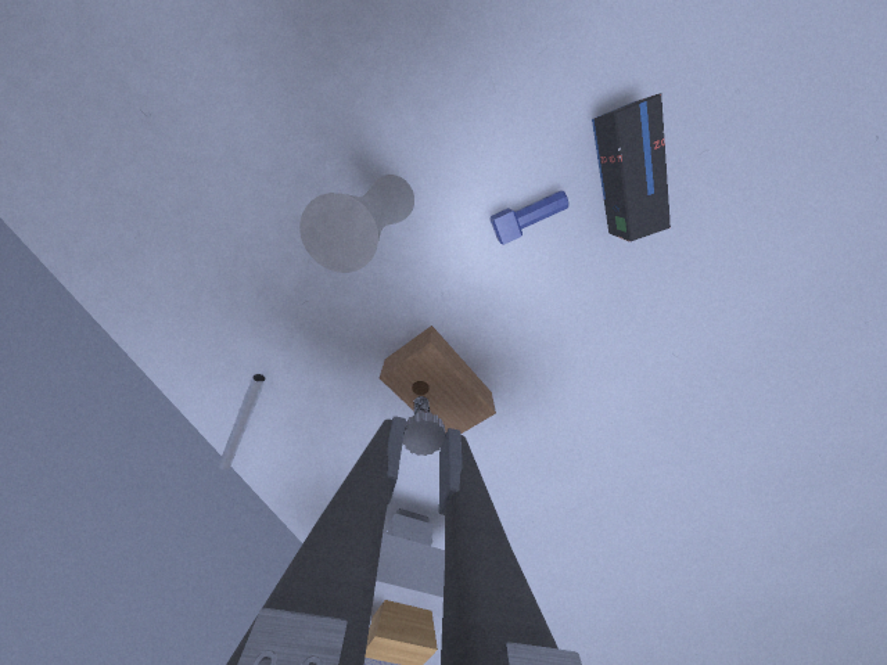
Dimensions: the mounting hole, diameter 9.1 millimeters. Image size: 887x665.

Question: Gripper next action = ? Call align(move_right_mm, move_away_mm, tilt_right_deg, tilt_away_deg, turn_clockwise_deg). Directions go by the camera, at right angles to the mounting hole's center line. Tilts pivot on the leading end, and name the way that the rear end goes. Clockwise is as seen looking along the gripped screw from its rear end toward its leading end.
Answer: align(-1.0, -5.9, -6, 6, 0)

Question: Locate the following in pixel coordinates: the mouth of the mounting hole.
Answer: [420, 388]

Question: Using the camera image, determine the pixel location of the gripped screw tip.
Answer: [421, 402]

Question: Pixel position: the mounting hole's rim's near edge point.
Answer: [421, 380]

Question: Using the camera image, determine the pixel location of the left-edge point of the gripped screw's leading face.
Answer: [413, 402]

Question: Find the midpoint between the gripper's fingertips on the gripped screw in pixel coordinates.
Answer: [423, 434]

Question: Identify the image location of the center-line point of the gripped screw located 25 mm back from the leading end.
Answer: [424, 433]

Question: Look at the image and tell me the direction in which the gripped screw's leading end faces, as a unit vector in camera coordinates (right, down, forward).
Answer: [-0.11, -0.36, 0.93]

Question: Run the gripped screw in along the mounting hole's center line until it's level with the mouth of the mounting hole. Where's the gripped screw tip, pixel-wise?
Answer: [421, 397]
